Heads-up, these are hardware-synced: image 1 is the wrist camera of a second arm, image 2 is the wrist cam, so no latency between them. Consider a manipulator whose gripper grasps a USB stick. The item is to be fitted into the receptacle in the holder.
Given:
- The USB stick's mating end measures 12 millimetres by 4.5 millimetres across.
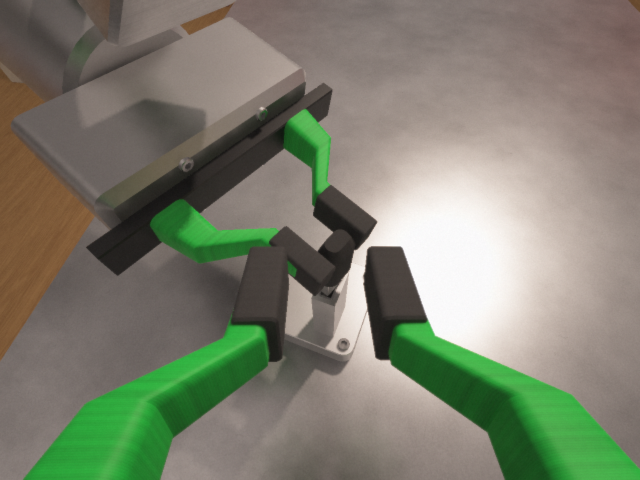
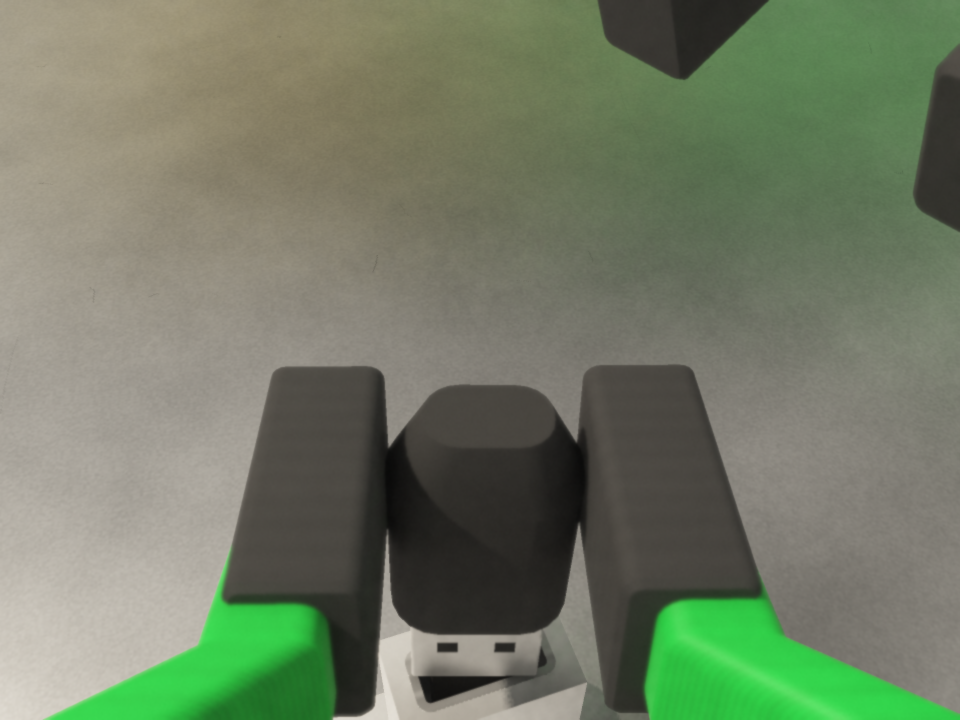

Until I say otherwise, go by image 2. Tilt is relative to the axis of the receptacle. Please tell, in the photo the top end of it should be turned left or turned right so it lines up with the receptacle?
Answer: left
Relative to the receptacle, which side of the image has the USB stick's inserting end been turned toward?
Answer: Left
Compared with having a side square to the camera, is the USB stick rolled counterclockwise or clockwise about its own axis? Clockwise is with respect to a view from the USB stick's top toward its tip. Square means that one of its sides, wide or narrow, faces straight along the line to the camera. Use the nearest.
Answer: Counterclockwise
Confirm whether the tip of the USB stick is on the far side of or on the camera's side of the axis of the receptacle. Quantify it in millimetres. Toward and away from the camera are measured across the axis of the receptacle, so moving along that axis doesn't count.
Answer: 0.4 mm to the far side
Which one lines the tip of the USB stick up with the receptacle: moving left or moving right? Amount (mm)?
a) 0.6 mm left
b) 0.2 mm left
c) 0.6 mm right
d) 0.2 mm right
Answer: c
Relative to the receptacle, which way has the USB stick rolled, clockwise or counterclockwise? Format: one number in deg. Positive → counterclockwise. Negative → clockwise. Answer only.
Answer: -17.9
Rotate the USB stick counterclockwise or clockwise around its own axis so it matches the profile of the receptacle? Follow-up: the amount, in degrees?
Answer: 17.9 deg counterclockwise
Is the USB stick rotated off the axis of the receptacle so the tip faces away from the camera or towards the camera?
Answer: Towards
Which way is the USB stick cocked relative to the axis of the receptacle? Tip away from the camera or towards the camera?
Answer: Towards
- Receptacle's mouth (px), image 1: [330, 284]
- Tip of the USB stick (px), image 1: [332, 283]
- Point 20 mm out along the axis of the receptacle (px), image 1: [331, 259]
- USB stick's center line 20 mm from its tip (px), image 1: [334, 261]
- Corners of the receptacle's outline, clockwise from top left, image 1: [330, 270], [341, 274], [330, 298], [320, 294]
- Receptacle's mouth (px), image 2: [480, 661]
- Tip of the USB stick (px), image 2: [473, 655]
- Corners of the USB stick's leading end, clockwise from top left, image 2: [412, 634], [533, 634], [536, 676], [411, 677]
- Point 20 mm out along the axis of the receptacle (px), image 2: [482, 557]
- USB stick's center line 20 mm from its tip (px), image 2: [481, 536]
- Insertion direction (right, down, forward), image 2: [-0.01, 0.66, 0.75]
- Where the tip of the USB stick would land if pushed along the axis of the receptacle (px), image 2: [473, 657]
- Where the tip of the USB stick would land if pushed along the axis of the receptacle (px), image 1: [332, 283]
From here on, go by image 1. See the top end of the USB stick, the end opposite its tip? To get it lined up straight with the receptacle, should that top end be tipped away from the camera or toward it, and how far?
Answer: Away from the camera, 3.5 degrees.
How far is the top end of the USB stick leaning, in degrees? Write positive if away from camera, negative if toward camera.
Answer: -3.5°
